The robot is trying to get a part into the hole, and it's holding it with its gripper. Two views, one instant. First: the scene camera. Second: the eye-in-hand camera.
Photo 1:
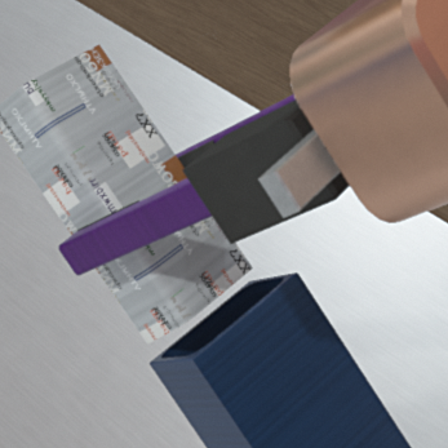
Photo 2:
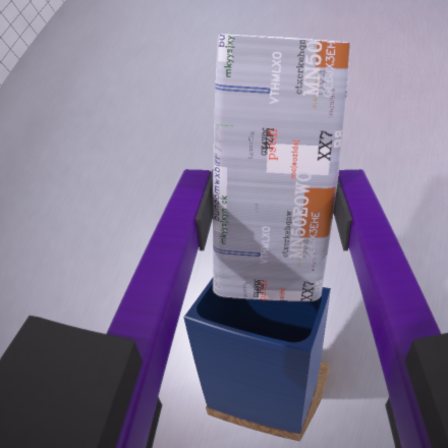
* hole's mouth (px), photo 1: (222, 317)
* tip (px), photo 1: (201, 305)
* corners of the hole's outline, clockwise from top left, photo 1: (155, 359), (248, 283), (290, 275), (193, 355)
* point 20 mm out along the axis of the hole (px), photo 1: (186, 262)
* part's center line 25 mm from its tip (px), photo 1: (154, 237)
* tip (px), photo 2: (267, 278)
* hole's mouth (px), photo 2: (260, 304)
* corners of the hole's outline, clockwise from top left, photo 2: (223, 268), (325, 290), (306, 345), (190, 314)
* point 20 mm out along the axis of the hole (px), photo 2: (258, 262)
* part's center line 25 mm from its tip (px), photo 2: (271, 218)
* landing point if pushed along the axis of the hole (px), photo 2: (267, 288)
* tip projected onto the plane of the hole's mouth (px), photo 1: (210, 319)
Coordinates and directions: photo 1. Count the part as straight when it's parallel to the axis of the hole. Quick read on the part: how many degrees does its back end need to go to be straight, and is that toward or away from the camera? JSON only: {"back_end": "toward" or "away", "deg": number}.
{"back_end": "toward", "deg": 6}
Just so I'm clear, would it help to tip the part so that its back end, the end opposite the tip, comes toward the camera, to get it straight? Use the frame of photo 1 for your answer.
Yes
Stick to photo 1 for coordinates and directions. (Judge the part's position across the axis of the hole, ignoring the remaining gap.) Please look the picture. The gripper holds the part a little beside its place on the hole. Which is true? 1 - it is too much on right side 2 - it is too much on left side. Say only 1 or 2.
2
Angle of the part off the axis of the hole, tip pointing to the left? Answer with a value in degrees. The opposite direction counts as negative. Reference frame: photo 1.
-1
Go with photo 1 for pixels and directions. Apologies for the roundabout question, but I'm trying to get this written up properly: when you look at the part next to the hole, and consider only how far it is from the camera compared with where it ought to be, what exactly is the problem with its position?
It's too far from the camera
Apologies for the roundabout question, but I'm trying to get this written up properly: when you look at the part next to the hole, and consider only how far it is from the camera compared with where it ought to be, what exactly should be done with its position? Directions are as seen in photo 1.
Move it closer to the camera
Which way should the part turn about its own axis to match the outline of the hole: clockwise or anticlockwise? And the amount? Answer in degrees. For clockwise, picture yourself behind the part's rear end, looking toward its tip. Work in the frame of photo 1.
18 degrees clockwise
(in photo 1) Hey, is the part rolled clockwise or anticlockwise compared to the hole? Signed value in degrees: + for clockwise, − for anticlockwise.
-18
